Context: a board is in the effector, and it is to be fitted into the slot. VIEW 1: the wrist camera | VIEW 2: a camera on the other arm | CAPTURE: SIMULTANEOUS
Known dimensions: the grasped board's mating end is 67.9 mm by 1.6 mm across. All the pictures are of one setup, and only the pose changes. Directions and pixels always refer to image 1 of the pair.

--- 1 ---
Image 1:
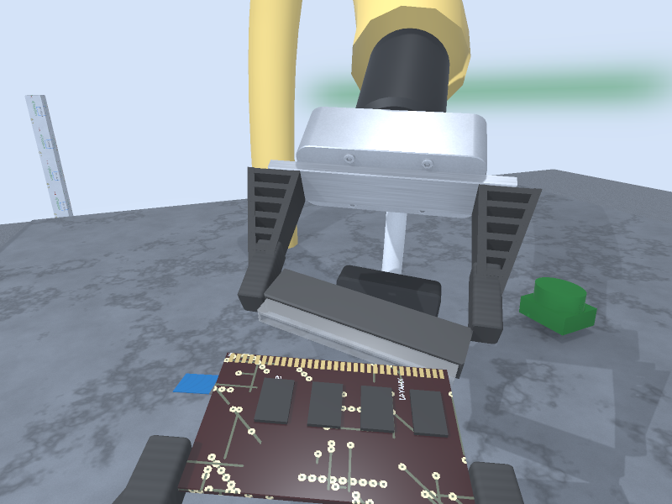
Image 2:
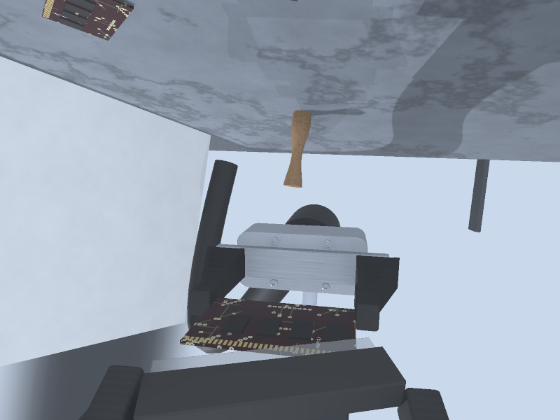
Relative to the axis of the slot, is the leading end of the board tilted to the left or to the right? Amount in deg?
Left, 17.5 degrees
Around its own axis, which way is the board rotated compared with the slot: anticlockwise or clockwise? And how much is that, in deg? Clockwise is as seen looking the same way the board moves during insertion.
0.0 degrees
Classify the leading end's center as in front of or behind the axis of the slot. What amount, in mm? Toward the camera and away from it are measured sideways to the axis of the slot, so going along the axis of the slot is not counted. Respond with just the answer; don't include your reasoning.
In front, 8.9 mm
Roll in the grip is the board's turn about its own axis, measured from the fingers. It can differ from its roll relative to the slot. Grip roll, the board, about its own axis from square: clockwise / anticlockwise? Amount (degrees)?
0.0 degrees
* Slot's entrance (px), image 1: [348, 349]

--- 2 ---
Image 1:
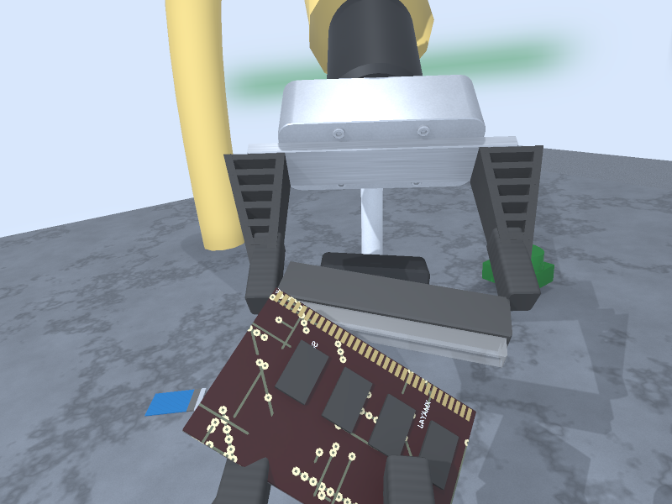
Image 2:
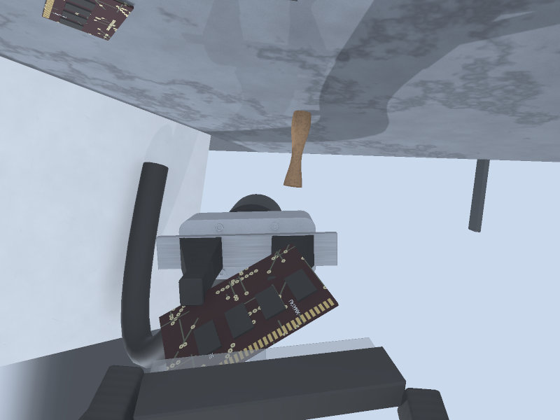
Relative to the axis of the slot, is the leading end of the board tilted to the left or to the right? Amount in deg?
Right, 11.3 degrees
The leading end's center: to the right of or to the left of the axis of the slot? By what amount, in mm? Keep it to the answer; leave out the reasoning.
Left, 1.7 mm
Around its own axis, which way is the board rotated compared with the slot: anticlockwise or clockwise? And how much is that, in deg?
Clockwise, 24.1 degrees
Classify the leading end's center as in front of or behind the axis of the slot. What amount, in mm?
In front, 5.4 mm
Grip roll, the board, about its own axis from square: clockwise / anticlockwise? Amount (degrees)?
Clockwise, 19.3 degrees
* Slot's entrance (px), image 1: [384, 339]
